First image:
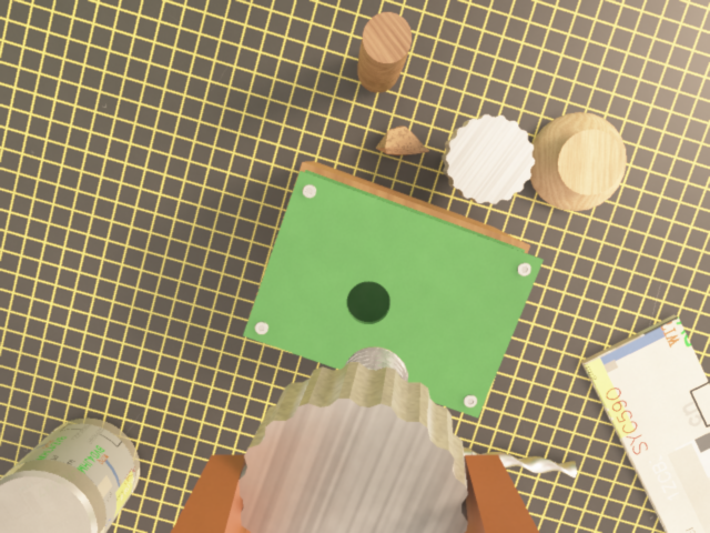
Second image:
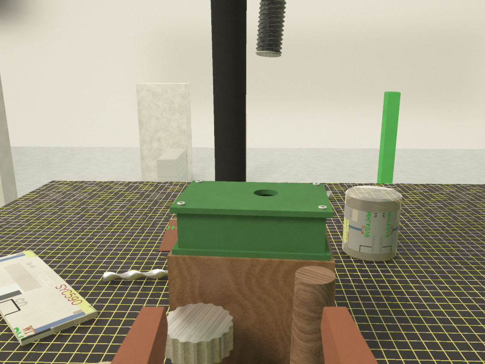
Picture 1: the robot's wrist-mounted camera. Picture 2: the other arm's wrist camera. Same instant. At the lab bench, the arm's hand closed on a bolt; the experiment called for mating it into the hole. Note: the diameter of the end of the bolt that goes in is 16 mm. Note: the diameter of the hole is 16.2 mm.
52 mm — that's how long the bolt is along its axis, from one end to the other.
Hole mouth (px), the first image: [368, 302]
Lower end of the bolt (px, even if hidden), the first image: [375, 376]
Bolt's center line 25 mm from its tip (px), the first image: [365, 426]
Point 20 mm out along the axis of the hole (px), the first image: [369, 315]
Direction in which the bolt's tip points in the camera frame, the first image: [0.11, -0.25, 0.96]
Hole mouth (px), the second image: [265, 192]
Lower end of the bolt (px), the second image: [268, 55]
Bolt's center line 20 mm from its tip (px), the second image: [271, 20]
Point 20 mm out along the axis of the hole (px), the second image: [266, 162]
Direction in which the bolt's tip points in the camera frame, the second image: [-0.08, 0.99, 0.14]
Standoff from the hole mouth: 85.5 mm
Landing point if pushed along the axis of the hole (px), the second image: [266, 193]
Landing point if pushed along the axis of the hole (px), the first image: [368, 300]
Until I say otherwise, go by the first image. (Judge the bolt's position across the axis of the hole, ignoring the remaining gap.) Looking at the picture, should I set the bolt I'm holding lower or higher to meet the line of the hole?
lower
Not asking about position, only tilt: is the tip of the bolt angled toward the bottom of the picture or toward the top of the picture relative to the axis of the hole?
Up
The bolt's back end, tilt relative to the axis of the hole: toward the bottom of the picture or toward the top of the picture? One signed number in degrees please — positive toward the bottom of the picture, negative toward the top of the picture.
+5
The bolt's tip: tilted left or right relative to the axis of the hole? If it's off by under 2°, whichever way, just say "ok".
Right
